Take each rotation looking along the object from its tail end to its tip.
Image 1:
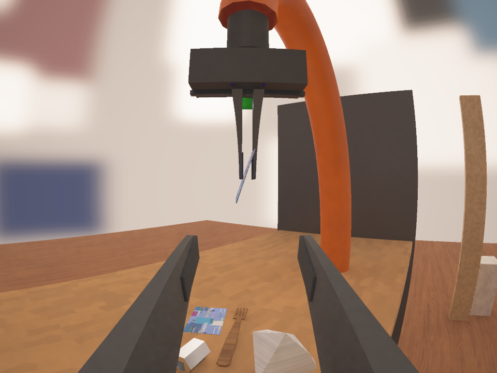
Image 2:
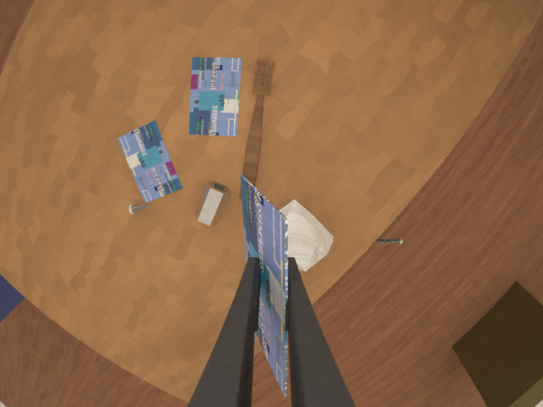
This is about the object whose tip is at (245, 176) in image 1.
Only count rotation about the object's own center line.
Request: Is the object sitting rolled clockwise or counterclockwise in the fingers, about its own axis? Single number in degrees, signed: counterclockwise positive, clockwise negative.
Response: 19
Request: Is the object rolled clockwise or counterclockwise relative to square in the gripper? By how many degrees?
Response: 19 degrees counterclockwise
